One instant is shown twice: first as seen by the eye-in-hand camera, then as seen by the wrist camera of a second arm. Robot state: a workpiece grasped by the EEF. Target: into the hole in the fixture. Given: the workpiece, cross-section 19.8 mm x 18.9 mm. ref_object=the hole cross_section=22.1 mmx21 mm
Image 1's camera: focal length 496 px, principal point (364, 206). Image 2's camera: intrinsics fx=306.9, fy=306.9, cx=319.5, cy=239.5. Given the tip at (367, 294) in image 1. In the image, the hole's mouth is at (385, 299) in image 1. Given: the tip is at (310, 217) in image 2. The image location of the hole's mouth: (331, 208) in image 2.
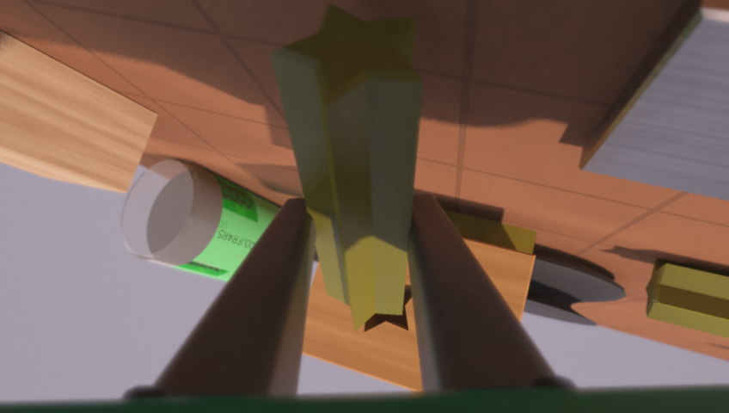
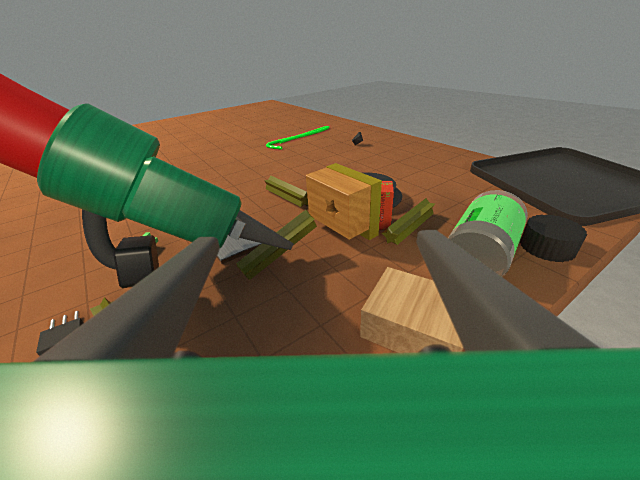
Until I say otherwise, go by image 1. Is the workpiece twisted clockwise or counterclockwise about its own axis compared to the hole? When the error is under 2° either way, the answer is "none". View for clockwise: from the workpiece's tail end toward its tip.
counterclockwise

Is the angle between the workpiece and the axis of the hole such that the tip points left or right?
left

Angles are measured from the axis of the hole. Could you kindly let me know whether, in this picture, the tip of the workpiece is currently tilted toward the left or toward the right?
The tip is tilted toward the left.

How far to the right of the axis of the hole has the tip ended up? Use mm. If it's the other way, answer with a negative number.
-0.1

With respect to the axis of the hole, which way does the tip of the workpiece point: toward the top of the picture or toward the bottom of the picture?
down

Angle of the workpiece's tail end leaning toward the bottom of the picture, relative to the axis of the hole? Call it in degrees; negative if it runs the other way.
-18
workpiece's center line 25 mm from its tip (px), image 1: (364, 248)
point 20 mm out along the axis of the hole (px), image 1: (372, 294)
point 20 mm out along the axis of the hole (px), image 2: (315, 215)
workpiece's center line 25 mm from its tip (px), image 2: (289, 233)
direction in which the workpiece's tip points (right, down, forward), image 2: [0.76, -0.62, 0.21]
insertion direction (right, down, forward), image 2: [0.78, -0.39, 0.49]
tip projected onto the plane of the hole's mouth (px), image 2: (331, 208)
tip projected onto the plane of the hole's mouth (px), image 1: (384, 301)

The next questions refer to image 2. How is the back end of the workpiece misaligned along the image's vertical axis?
Tilted down

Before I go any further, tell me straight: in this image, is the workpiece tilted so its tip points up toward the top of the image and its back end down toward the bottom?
Yes
